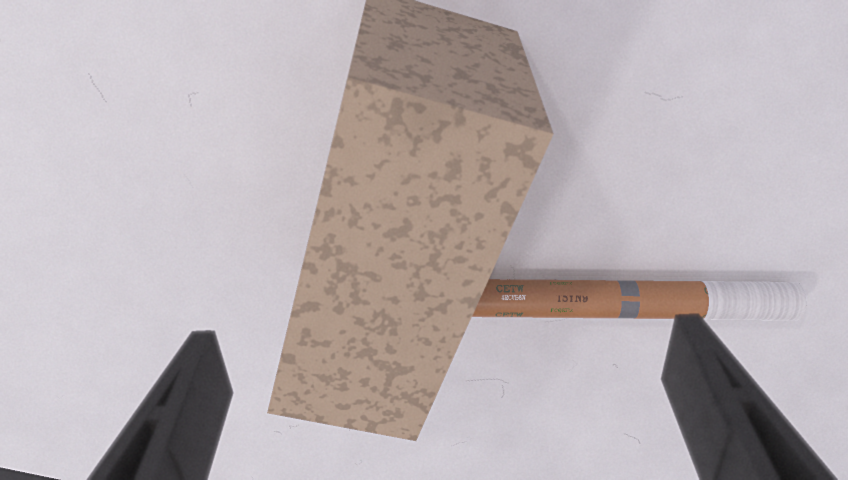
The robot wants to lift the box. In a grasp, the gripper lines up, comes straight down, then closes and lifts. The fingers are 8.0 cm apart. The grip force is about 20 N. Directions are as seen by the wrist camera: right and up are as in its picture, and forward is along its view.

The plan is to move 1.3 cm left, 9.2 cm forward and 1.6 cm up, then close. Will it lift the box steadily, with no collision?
Yes
